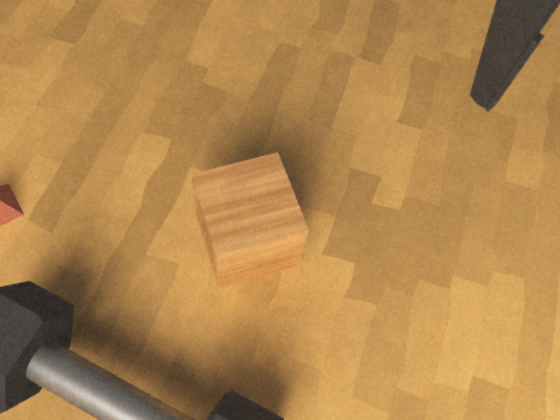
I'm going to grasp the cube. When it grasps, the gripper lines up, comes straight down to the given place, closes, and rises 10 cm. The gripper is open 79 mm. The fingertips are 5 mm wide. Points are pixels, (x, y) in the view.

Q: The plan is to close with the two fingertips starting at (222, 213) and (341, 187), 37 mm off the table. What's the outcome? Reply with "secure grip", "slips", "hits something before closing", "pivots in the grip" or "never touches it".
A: hits something before closing
